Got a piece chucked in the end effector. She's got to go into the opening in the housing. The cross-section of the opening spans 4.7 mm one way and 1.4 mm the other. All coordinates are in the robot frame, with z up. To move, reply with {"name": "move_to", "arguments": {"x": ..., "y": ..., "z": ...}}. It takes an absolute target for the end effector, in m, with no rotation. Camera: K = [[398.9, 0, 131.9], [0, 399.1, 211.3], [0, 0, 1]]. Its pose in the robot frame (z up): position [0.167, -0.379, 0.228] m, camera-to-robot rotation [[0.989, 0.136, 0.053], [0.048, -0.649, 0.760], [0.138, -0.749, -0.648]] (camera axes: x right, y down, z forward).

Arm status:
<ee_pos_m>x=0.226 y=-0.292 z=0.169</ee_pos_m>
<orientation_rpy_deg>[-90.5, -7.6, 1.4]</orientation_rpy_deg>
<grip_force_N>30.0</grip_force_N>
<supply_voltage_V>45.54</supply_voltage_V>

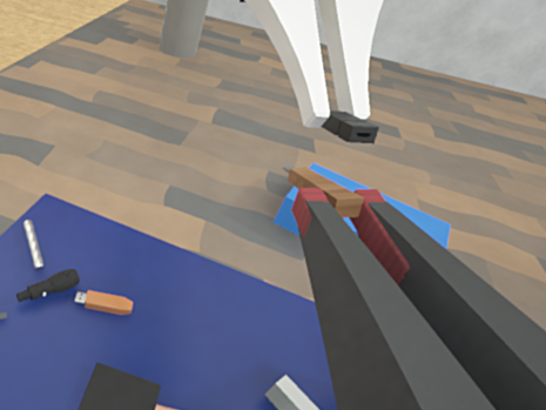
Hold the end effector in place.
{"name": "move_to", "arguments": {"x": 0.226, "y": -0.292, "z": 0.169}}

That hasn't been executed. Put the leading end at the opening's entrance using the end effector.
{"name": "move_to", "arguments": {"x": 0.246, "y": -0.288, "z": 0.182}}
